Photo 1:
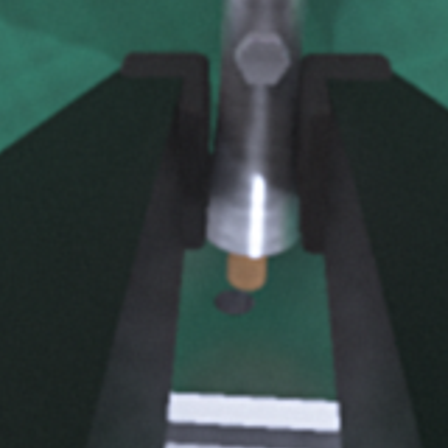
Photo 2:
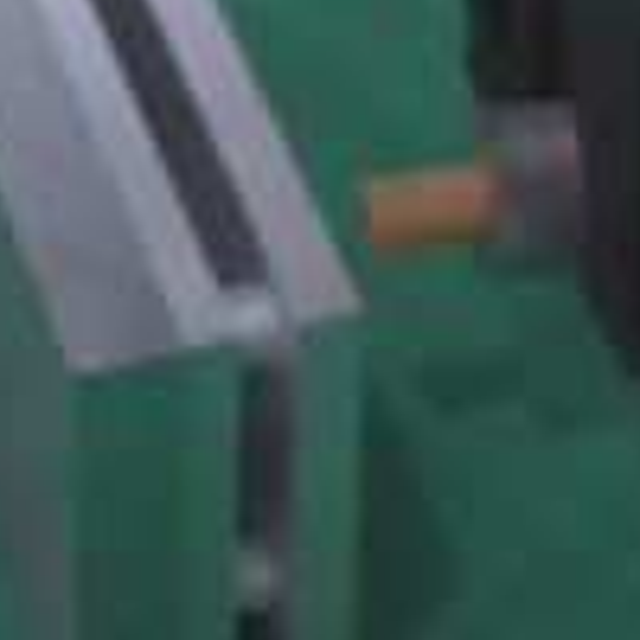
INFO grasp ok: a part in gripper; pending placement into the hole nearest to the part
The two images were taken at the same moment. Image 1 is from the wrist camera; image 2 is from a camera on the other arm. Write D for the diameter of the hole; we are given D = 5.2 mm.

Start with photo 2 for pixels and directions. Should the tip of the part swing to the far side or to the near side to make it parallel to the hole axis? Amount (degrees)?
2° to the near side
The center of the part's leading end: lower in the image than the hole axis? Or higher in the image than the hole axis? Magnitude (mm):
1.7 mm higher
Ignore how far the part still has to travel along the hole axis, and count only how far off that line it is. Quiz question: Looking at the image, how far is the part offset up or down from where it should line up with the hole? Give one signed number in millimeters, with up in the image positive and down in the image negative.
+1.7 mm
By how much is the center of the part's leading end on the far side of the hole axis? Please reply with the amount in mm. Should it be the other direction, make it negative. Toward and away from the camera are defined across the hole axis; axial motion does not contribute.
-4.1
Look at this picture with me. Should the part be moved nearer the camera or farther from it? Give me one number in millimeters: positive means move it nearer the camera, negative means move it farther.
-4.1 mm
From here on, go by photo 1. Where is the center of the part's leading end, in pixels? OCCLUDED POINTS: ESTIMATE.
(246, 278)
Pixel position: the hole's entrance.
(234, 301)
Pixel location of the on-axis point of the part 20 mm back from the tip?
(255, 132)
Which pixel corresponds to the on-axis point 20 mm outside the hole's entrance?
(233, 166)
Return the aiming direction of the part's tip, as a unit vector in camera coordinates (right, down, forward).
[-0.01, 0.93, 0.37]
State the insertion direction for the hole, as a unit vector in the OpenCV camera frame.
[0.04, 0.93, 0.36]
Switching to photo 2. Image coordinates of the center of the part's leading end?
(363, 217)
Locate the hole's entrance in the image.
(250, 269)
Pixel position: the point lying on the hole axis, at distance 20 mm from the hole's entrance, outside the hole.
(549, 206)
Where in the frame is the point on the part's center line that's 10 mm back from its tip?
(517, 192)
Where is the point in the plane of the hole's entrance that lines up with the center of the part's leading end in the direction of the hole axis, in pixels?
(259, 239)
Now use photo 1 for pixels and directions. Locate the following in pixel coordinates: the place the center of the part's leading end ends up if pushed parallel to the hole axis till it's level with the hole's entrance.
(246, 323)
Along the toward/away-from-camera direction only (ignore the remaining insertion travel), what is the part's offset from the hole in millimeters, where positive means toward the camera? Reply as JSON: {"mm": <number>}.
{"mm": 4.1}
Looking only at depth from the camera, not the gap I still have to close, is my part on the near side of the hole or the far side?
It's on the near side.
